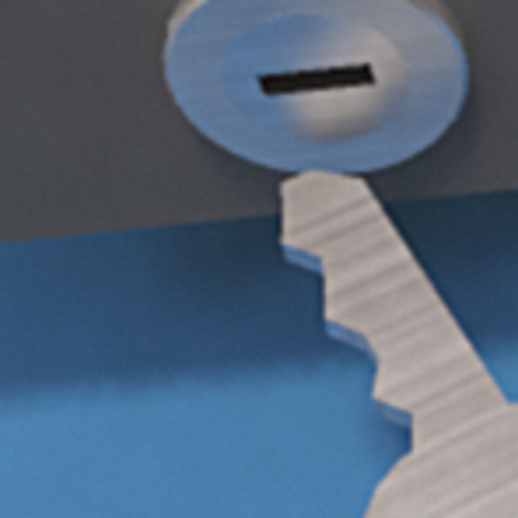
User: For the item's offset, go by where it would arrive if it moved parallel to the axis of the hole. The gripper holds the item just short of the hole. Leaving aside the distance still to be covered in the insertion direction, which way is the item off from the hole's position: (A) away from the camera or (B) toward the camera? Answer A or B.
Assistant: A

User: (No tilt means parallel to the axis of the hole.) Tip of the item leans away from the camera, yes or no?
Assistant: Yes

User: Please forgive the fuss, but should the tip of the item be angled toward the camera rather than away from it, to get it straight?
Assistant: Yes

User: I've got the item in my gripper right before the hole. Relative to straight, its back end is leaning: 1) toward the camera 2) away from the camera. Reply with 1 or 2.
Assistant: 1

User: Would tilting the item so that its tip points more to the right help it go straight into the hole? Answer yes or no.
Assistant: yes

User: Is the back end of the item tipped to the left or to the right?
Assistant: right

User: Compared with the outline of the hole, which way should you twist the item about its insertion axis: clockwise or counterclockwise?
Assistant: Twist it counterclockwise.

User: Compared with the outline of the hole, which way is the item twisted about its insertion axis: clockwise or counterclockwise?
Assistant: It's twisted clockwise.
